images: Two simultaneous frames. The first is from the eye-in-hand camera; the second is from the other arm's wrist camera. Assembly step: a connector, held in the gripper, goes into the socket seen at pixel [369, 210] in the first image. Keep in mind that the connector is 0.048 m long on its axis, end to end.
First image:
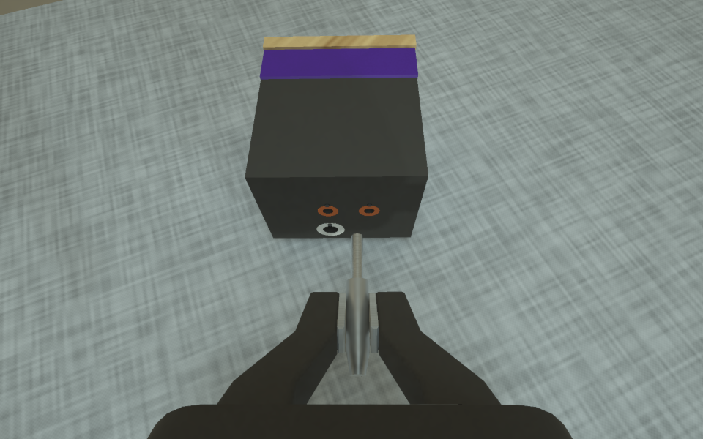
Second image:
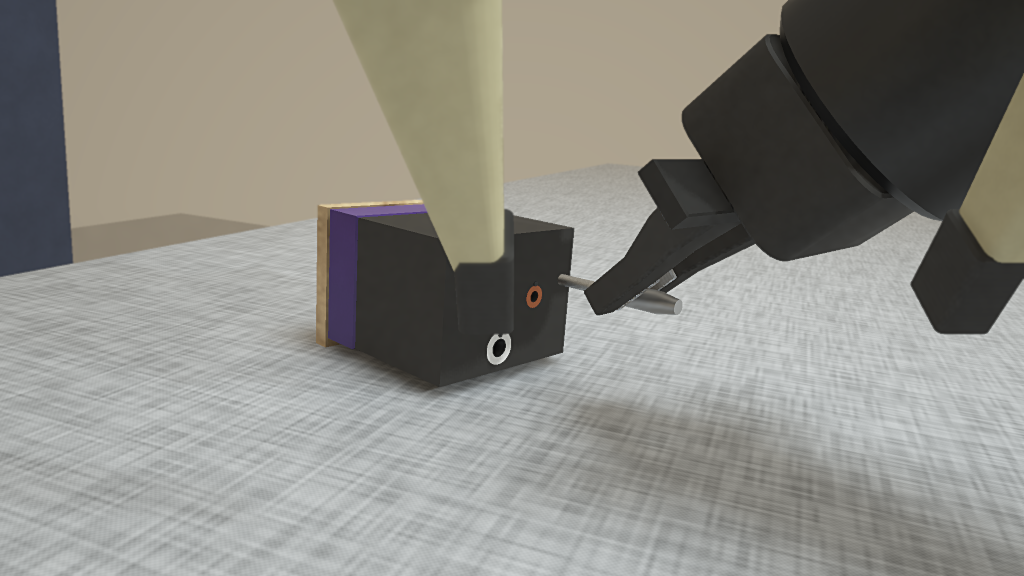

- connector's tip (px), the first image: x=357, y=234
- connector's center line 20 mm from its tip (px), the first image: x=357, y=287
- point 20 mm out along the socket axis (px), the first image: x=370, y=256
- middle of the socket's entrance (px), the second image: x=534, y=296
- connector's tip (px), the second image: x=560, y=279
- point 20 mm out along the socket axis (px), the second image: x=575, y=309
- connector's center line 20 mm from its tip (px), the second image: x=606, y=290
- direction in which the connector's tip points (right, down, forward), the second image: [-0.72, -0.19, 0.67]
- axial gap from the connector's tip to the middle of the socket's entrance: 16 mm
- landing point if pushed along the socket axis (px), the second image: x=527, y=270
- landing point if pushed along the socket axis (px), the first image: x=356, y=197

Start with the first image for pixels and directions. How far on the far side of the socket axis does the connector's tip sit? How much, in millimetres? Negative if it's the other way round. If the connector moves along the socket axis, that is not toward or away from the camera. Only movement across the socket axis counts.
-11

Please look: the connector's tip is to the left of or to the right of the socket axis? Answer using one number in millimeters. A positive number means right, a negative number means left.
-5

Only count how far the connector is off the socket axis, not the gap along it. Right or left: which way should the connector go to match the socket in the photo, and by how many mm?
Right, 5 mm
